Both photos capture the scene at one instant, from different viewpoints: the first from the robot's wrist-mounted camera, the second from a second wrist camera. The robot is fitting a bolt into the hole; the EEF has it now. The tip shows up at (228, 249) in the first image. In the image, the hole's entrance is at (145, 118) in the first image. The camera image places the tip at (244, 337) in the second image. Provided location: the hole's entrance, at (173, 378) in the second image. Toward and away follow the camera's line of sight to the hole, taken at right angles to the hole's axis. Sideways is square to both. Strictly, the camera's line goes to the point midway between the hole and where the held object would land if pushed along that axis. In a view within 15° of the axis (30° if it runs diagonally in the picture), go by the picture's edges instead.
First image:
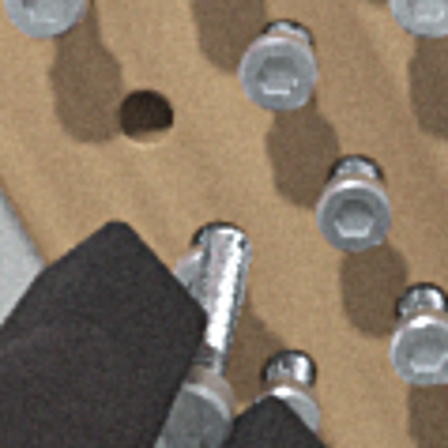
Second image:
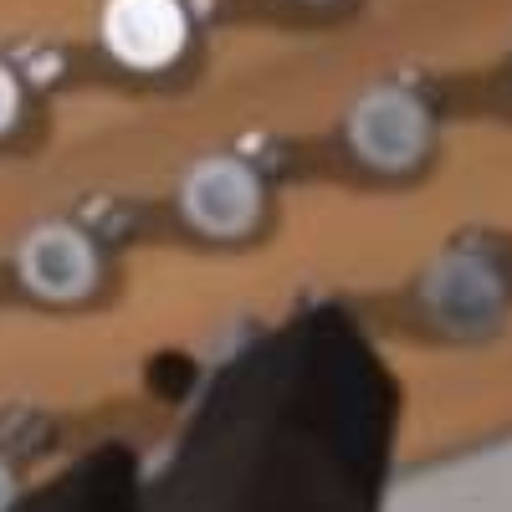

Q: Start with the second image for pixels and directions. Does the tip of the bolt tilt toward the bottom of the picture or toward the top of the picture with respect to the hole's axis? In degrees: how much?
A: Hard to tell from this view: probably between 21° up and 14° down. A closer look or another angle would help.
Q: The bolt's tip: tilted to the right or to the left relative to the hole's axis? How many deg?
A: Hard to tell from this view: probably between 24° left and 12° right. I'd look again from closer, or from another side.
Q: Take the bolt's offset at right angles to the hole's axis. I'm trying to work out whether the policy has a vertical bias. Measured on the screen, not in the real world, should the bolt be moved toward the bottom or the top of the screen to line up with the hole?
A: Bottom
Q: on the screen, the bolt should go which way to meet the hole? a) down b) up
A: a
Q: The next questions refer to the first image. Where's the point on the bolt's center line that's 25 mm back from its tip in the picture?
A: (184, 422)
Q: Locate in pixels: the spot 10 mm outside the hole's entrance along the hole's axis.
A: (126, 150)
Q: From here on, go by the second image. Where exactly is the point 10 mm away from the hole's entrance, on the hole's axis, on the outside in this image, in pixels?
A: (134, 426)
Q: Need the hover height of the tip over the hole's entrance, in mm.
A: 10.5 mm
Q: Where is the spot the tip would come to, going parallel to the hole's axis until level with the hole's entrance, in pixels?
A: (278, 292)
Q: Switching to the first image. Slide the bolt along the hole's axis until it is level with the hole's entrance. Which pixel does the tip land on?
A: (239, 209)
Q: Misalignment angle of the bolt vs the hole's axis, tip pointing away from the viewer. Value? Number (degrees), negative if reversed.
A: -7
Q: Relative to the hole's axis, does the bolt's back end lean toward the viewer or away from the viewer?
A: away
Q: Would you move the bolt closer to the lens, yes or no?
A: Yes
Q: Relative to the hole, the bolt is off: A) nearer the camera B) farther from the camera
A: B
